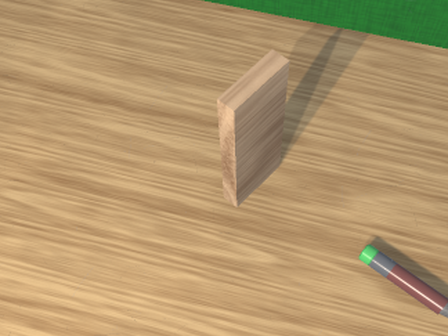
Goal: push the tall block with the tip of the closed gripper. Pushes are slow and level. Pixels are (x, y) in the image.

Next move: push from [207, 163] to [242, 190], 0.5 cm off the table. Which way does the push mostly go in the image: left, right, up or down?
right

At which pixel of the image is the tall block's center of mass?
[252, 137]

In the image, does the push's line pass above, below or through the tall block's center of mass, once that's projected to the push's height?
Below it

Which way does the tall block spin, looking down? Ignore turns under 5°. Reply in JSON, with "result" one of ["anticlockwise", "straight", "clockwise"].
{"result": "anticlockwise"}
